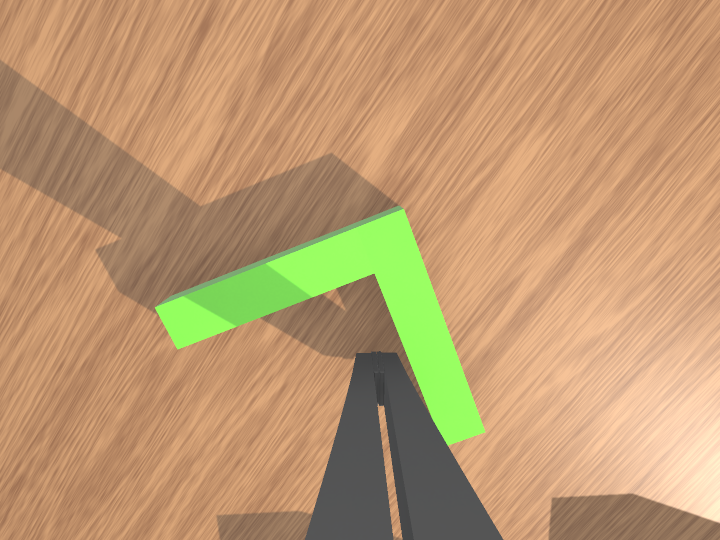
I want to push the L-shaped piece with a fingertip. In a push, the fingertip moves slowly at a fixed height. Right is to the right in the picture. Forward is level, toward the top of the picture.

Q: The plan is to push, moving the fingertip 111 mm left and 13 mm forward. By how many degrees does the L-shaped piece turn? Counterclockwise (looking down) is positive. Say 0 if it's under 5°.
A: 0
